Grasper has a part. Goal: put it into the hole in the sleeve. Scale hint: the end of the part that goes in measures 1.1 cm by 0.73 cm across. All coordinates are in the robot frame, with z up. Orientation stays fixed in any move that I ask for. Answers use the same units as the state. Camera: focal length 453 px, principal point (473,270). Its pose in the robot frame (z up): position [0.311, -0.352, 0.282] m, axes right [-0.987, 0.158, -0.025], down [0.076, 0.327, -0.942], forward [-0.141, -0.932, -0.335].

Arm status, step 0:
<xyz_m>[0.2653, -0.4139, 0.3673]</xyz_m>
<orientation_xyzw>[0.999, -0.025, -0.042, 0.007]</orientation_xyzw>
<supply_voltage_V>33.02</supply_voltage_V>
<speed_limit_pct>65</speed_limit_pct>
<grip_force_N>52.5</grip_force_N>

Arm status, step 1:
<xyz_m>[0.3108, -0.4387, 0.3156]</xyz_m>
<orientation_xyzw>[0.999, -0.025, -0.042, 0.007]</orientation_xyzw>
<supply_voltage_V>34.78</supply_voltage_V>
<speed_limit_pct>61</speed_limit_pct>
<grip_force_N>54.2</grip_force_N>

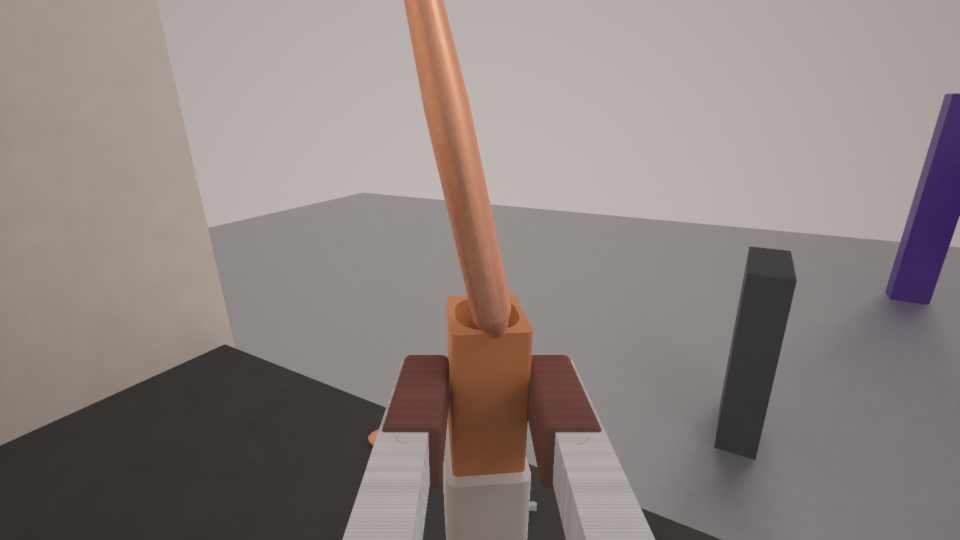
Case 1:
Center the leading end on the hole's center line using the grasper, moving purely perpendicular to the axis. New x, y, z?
[0.3109, -0.4489, 0.3156]

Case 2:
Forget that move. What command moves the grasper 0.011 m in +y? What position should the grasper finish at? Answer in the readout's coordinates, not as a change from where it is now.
[0.3108, -0.4277, 0.3156]
